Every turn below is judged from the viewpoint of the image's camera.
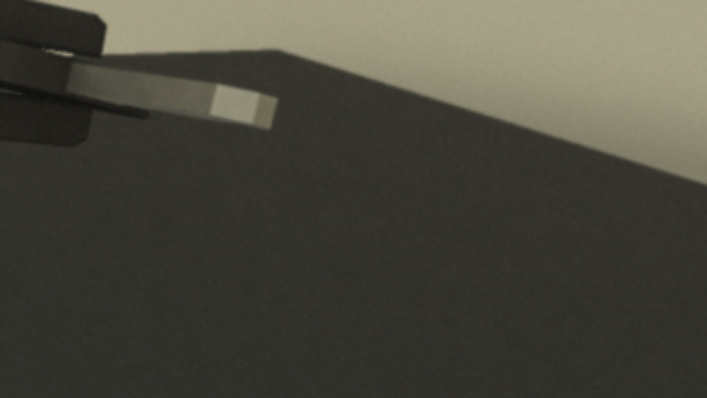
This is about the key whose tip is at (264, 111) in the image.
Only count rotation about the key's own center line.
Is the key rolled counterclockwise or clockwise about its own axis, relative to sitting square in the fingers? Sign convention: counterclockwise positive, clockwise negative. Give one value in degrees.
-5.6
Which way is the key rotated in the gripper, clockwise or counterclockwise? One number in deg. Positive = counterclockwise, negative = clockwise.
-5.6
